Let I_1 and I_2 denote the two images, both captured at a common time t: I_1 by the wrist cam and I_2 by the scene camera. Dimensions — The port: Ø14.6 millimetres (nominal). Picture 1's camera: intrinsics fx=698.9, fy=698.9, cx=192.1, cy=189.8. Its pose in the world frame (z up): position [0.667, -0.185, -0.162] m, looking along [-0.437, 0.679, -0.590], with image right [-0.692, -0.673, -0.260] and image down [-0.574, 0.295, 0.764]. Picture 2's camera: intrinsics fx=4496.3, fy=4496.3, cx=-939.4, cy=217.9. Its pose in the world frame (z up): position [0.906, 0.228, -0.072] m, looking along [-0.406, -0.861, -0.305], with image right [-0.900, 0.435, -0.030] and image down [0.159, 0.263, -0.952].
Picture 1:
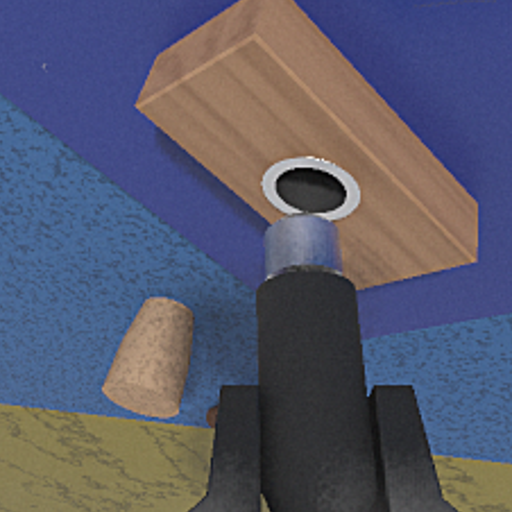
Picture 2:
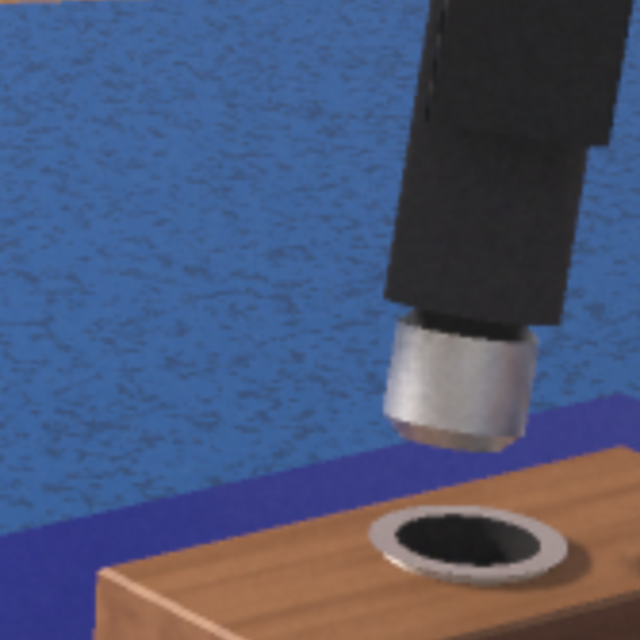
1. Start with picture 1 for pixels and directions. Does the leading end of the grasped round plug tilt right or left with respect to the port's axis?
left
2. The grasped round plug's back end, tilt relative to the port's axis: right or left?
right
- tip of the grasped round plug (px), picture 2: [450, 443]
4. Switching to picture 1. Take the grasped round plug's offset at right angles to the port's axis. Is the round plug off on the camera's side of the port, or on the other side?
the camera's side
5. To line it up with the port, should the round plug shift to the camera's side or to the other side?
the other side
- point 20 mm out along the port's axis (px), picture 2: [480, 360]
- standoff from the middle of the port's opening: 10.7 mm
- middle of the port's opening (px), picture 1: [310, 190]
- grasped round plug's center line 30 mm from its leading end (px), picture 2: [495, 157]
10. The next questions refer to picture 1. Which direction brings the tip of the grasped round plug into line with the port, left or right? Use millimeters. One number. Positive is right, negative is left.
0.3
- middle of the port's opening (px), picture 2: [467, 540]
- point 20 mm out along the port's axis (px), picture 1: [293, 273]
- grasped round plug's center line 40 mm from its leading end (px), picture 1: [315, 441]
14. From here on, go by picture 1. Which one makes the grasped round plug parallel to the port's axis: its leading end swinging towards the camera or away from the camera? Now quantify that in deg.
away, 5°
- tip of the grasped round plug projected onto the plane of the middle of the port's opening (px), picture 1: [310, 183]
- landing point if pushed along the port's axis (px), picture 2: [443, 539]
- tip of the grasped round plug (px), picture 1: [301, 225]
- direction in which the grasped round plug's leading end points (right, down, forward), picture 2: [-0.12, 0.99, 0.11]
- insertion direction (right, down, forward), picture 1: [0.26, -0.76, 0.59]
